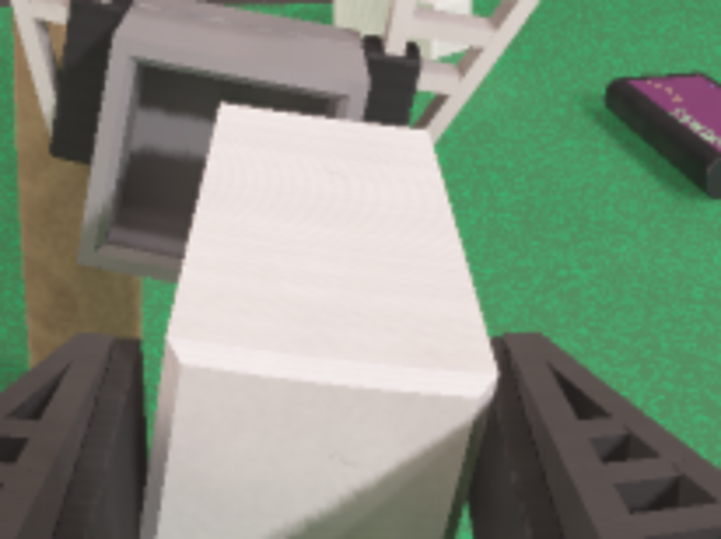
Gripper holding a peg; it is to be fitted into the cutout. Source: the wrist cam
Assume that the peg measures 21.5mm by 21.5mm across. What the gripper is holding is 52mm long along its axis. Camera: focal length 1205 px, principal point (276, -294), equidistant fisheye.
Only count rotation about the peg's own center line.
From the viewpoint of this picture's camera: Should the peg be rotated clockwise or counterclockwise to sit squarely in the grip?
counterclockwise
